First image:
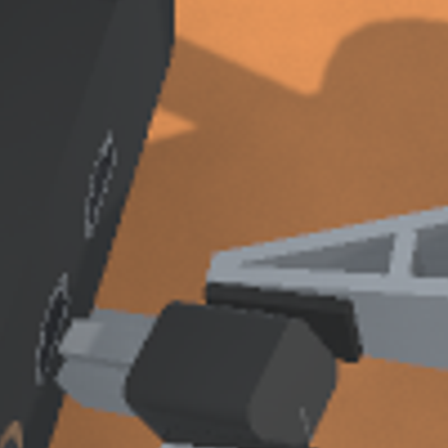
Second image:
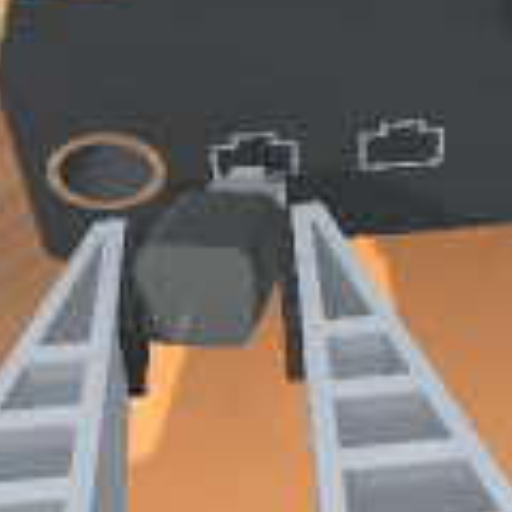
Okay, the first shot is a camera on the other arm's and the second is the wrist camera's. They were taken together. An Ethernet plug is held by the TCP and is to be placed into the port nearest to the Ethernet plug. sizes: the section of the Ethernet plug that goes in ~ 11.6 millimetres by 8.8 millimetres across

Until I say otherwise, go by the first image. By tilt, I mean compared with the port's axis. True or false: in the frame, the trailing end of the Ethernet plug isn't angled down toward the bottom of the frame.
True
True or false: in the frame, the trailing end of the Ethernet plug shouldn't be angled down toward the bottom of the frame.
False
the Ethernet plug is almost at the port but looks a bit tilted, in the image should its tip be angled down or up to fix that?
its tip should be angled up.
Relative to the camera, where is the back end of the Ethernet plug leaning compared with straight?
Toward the camera
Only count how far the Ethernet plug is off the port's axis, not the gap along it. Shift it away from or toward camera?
Toward
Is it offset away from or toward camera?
Away
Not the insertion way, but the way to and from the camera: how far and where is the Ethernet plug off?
3 mm too far from the camera
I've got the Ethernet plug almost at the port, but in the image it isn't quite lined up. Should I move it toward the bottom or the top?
top
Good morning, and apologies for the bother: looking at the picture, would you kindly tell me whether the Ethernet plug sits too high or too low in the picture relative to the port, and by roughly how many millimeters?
Too low, by 2 mm
